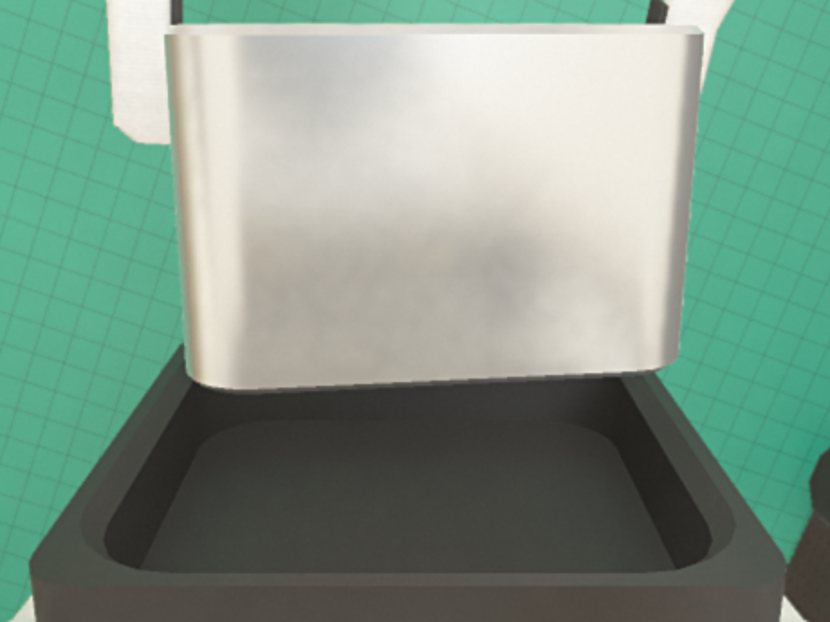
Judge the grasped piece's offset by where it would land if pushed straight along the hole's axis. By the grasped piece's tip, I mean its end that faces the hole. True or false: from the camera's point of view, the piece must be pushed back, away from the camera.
False
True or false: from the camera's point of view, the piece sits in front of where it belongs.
False
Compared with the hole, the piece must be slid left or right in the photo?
Left
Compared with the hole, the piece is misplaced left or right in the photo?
Right
